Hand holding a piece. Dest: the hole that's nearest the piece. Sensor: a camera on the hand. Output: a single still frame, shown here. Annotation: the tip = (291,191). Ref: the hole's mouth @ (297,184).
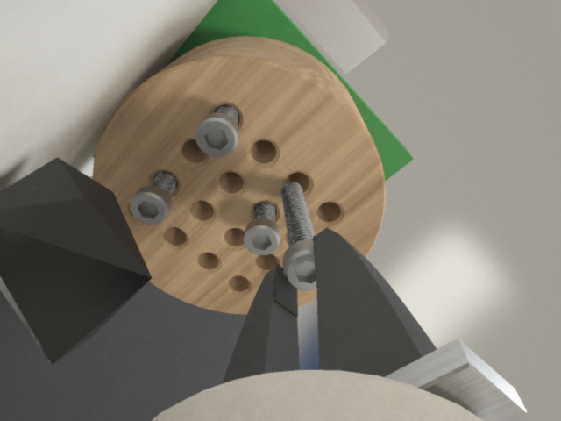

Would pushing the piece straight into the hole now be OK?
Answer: Not yet. Swing the piece's back end 5° left and 4° away from the camera, pivoting on its tip. Shift the piece 3.2 mm right and 3.0 mm toward the camera. Then push it straight in.
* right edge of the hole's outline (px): (310,184)
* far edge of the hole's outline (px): (297,195)
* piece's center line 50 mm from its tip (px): (301,237)
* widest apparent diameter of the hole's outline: 25 px
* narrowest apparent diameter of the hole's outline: 22 px
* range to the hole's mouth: 21.4 cm
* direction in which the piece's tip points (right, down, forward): [-0.06, -0.44, 0.89]
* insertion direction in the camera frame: [0.03, -0.51, 0.86]
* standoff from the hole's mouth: 1.7 mm
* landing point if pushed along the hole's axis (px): (291,189)
